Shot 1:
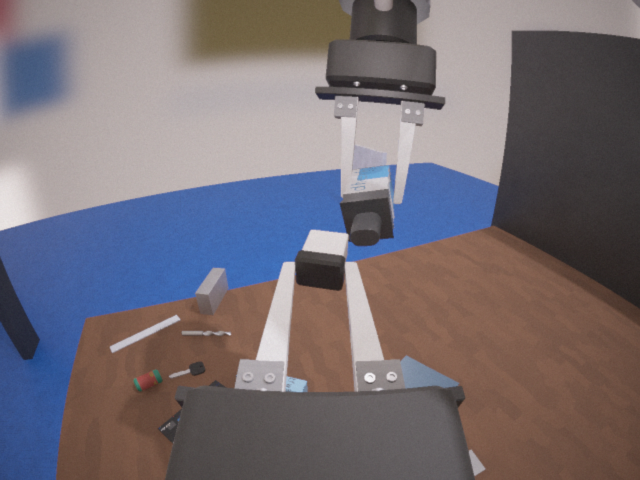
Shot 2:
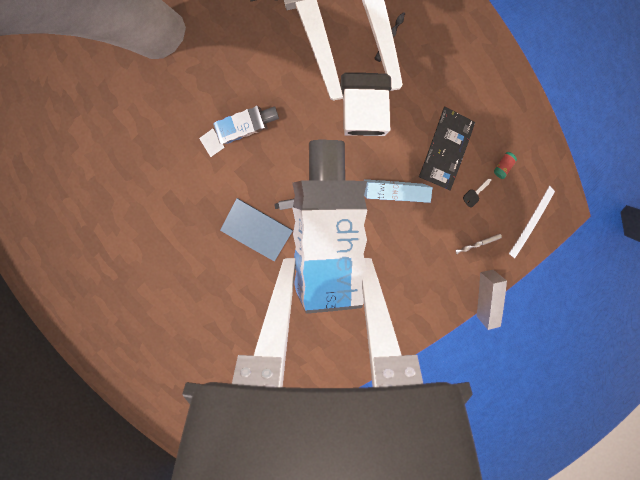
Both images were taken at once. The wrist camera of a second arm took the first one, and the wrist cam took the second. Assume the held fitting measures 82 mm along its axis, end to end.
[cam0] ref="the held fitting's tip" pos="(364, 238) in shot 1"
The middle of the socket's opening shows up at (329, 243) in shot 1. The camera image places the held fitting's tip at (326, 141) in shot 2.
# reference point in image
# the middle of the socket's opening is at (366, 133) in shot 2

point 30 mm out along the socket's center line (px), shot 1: (337, 217)
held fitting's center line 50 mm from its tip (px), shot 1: (370, 199)
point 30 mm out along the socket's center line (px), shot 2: (366, 191)
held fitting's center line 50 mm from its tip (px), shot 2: (327, 241)
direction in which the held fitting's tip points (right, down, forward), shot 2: [-0.01, -0.99, -0.15]
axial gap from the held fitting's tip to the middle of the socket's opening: 5.1 mm
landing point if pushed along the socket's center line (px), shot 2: (326, 131)
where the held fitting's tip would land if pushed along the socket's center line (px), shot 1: (363, 243)

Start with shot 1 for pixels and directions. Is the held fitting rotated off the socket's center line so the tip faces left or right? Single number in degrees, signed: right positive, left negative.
0

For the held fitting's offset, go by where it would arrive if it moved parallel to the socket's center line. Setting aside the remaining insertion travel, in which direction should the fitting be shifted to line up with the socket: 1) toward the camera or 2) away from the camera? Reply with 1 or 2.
2

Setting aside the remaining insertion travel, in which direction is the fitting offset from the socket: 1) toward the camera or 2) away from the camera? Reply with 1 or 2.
1

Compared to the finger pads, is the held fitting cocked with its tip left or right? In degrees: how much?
0 degrees

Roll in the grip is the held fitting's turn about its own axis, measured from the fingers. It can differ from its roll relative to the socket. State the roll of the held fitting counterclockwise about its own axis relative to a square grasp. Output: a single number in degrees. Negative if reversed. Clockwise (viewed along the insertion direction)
-14

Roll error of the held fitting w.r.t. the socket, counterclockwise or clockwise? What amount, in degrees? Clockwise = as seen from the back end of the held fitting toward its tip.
clockwise, 14 degrees
